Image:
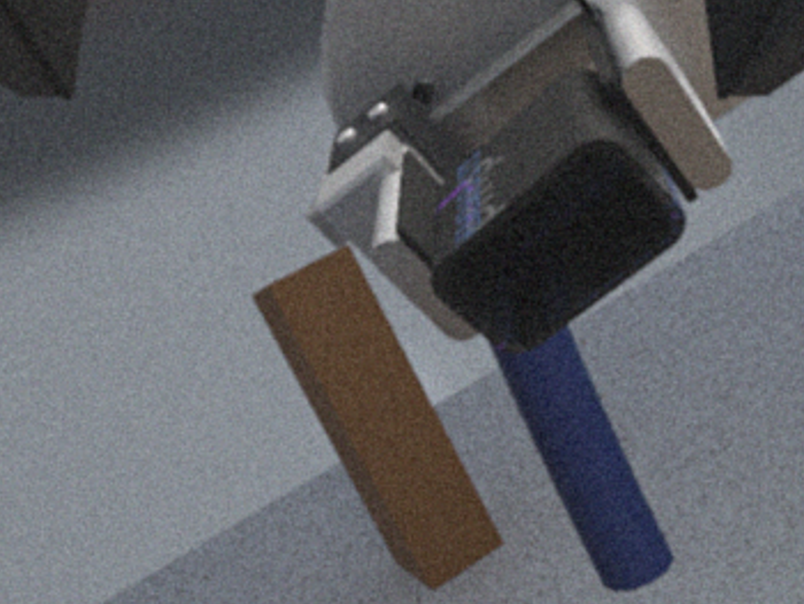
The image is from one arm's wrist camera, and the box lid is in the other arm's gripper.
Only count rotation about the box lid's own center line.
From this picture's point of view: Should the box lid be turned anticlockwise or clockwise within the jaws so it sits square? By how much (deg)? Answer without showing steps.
clockwise, 6°

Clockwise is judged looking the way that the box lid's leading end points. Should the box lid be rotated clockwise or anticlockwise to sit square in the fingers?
anticlockwise

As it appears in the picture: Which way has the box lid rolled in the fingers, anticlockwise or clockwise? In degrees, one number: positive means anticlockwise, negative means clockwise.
6
